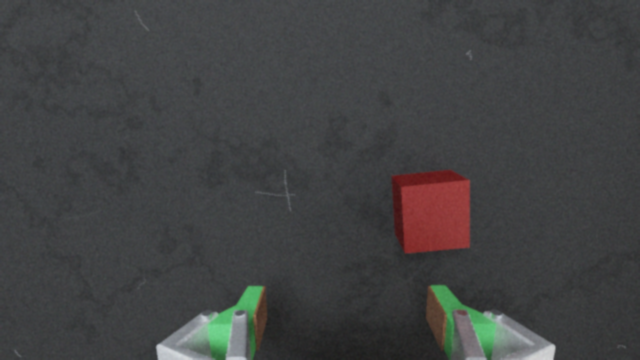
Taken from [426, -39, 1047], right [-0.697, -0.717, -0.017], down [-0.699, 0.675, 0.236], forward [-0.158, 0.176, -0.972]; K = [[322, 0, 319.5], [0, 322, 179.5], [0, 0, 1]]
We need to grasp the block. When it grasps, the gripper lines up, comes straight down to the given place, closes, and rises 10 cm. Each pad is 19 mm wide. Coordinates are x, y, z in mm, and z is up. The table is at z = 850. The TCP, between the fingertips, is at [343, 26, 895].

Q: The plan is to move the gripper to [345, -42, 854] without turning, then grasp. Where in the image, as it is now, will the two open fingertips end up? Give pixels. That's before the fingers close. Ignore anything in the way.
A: [349, 194] and [488, 193]

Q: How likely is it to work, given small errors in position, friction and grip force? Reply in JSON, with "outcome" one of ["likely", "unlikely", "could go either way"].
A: {"outcome": "likely"}

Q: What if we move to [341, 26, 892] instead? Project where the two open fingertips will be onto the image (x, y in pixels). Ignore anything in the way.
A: [270, 301] and [428, 301]

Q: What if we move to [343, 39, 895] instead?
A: [249, 316] and [408, 316]

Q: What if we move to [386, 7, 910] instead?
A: [222, 236] and [408, 235]

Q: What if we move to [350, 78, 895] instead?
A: [193, 350] and [345, 350]
